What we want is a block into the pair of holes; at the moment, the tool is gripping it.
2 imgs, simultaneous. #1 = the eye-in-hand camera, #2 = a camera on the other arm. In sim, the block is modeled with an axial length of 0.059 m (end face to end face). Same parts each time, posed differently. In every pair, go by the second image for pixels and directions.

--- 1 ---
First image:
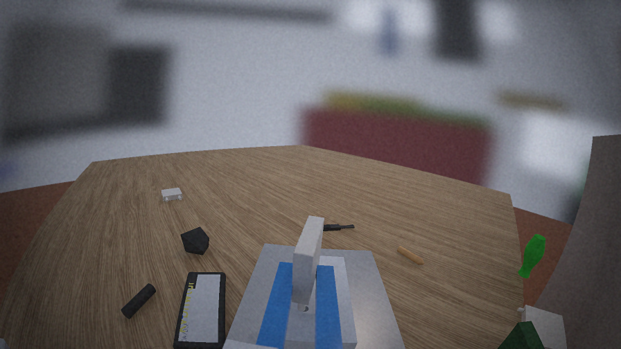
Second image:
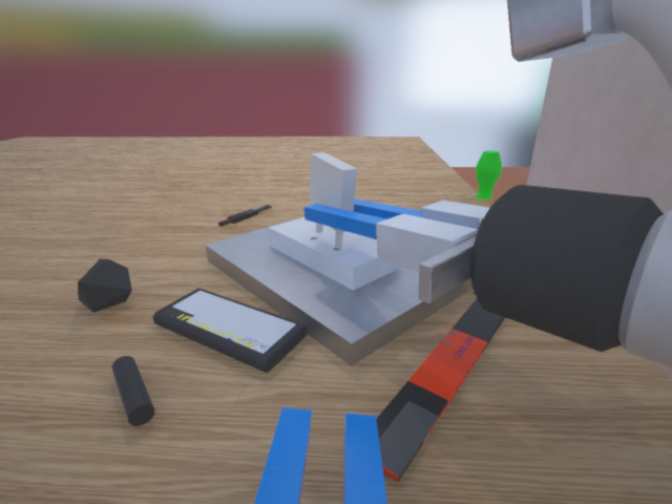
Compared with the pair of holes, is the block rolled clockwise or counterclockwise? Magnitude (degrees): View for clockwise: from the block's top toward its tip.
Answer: clockwise, 9 deg
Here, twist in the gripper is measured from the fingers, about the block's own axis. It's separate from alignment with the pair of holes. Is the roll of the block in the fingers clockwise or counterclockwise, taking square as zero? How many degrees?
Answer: clockwise, 9 deg
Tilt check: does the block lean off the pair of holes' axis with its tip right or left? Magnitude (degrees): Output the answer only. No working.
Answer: left, 4 deg
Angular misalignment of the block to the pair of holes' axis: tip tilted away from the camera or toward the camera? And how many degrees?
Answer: away, 5 deg
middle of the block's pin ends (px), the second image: x=328, y=239
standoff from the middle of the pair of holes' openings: 5 mm

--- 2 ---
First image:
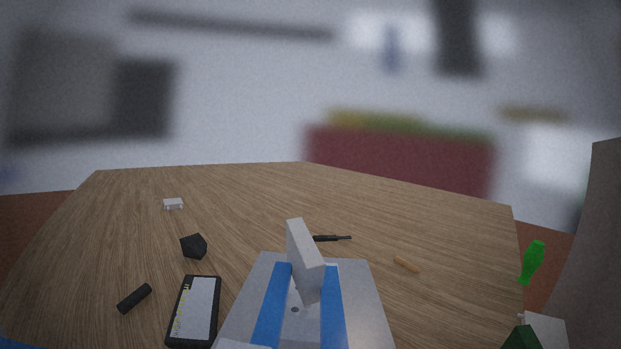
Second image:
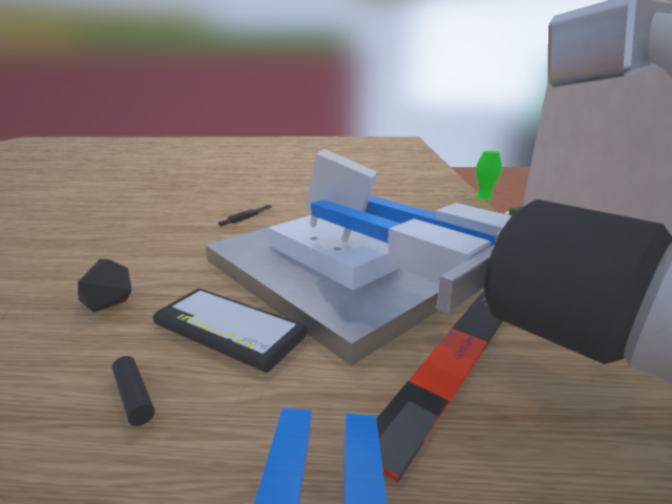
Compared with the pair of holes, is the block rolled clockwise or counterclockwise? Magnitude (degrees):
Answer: counterclockwise, 24 deg
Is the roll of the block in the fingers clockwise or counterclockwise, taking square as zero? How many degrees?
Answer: counterclockwise, 23 deg
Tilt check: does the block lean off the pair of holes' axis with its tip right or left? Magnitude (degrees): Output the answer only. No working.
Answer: left, 13 deg
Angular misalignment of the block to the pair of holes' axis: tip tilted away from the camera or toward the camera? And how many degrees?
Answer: away, 16 deg
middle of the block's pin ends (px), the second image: x=328, y=233
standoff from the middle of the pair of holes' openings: 8 mm

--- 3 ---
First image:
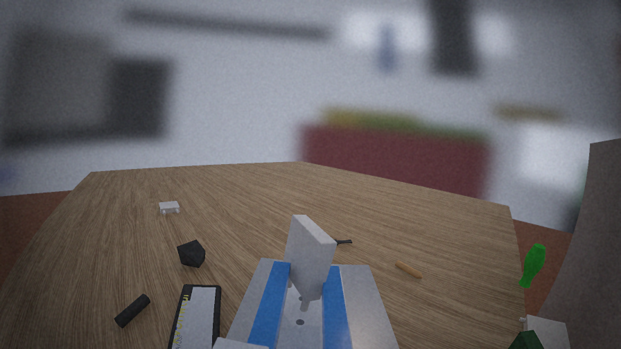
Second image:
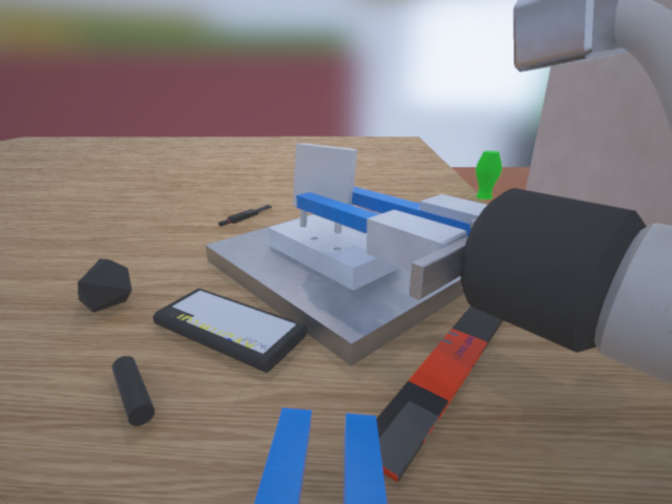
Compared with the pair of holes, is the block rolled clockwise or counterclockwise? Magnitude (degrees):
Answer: counterclockwise, 29 deg
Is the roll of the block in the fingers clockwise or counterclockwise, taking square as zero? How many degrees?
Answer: counterclockwise, 29 deg
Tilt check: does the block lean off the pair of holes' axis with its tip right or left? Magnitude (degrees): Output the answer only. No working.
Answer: left, 6 deg
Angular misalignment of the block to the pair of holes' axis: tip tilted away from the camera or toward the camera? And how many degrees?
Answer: toward, 5 deg
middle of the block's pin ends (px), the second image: x=320, y=229
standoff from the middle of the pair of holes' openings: 13 mm

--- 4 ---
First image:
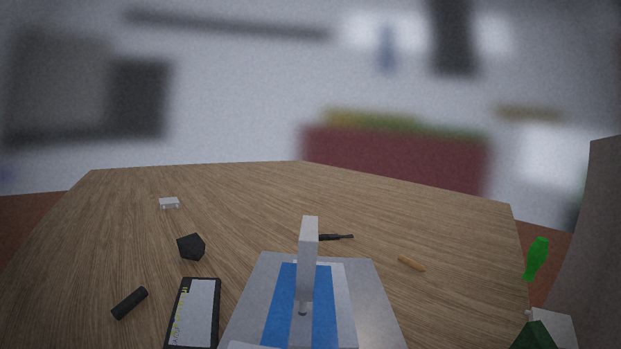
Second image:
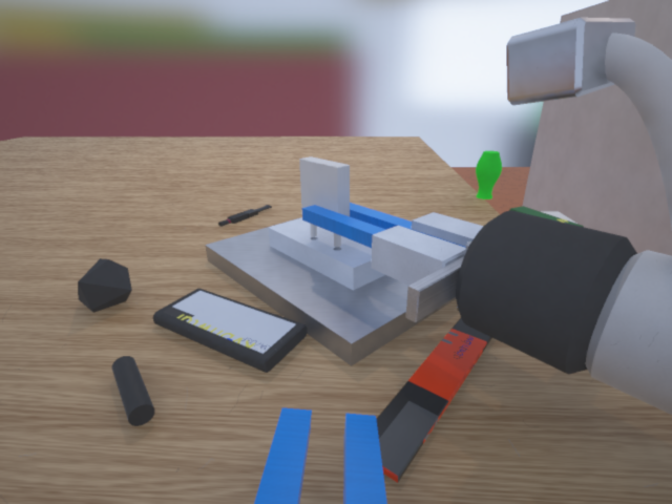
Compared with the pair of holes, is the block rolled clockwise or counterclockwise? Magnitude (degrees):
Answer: 0 deg
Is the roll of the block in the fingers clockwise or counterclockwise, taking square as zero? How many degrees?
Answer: 0 deg
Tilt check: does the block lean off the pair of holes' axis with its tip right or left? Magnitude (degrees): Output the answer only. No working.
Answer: 0 deg
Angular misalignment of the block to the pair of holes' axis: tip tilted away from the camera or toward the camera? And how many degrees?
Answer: 0 deg
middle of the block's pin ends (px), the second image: x=325, y=240
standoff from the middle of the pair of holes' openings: 2 mm
